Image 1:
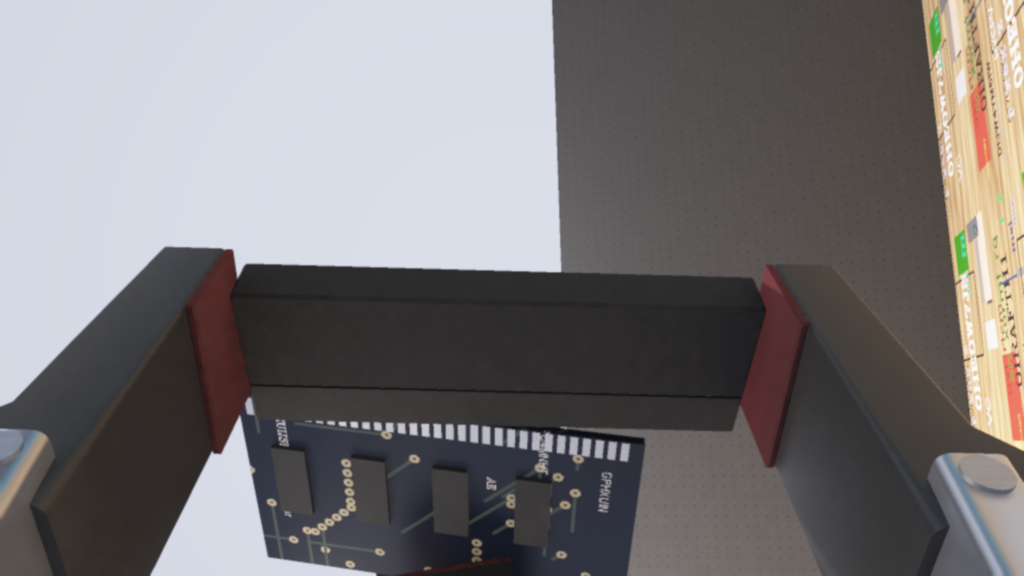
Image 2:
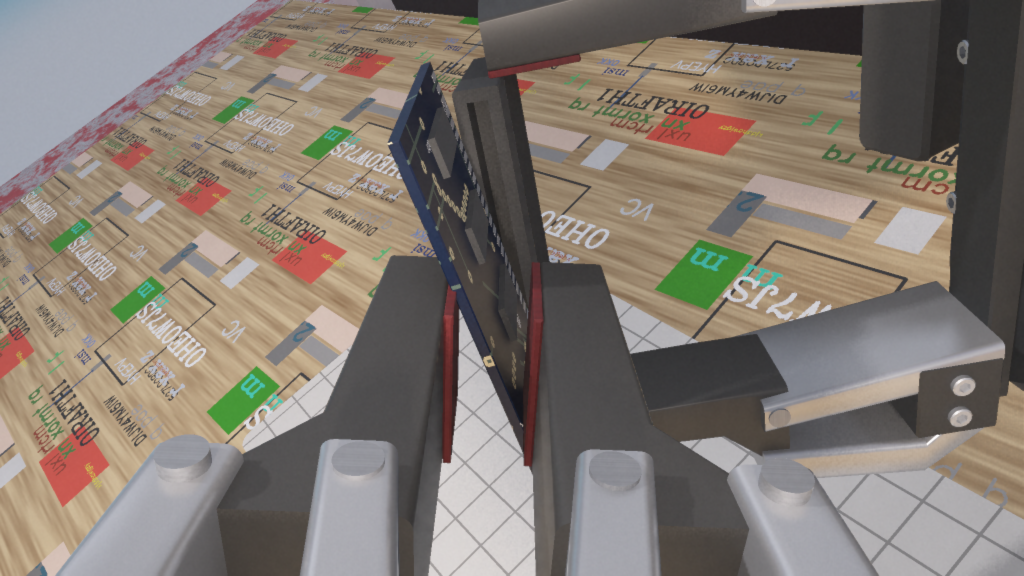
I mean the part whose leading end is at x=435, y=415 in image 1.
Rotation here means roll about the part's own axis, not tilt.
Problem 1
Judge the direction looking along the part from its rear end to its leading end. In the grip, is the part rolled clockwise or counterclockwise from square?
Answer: Counterclockwise
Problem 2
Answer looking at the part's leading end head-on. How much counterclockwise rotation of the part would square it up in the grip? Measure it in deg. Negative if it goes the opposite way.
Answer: 22
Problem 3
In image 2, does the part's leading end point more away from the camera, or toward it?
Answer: Away
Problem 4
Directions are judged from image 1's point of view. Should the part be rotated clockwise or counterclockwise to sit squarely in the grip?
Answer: Counterclockwise
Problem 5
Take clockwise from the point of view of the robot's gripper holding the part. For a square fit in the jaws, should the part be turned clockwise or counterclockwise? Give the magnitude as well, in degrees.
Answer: Clockwise, 22°
